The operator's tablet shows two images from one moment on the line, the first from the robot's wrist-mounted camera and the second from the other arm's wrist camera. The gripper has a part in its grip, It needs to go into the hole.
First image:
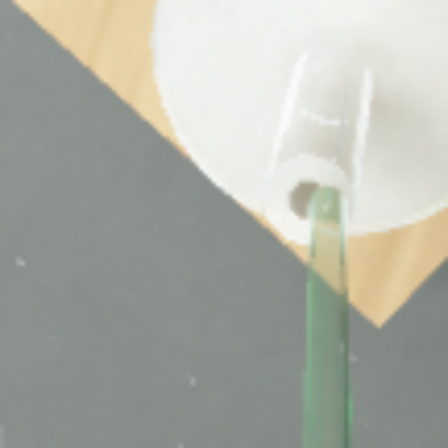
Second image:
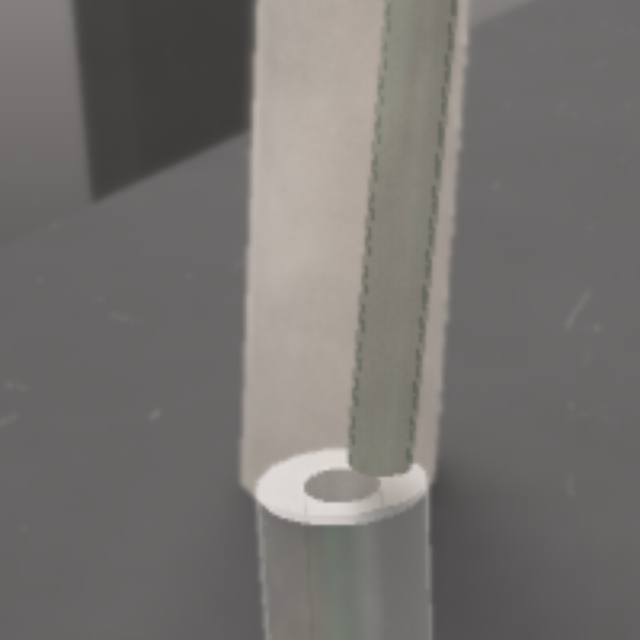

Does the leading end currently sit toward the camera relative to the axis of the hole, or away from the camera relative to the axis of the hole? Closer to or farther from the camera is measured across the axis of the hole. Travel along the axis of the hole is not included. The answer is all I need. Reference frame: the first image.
toward
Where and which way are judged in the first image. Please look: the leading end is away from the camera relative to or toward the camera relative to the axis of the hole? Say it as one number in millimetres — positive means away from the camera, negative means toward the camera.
-1
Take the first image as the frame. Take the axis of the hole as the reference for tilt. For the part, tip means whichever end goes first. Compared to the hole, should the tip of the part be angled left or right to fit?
Right.
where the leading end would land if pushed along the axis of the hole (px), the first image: (329, 194)
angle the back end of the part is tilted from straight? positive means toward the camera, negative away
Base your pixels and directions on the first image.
+5°
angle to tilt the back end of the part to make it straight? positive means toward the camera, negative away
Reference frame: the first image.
-5°
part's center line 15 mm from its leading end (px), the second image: (399, 240)
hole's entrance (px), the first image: (308, 200)
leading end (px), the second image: (379, 462)
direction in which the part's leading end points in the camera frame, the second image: [-0.12, 0.93, 0.36]
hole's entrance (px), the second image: (342, 485)
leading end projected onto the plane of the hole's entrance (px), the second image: (380, 488)
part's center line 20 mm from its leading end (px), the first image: (327, 290)
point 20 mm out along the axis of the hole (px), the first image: (289, 299)
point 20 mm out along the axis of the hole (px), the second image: (328, 188)
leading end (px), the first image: (327, 203)
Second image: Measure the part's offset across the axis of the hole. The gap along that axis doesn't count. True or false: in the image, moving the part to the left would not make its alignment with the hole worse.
True
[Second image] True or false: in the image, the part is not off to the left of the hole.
True
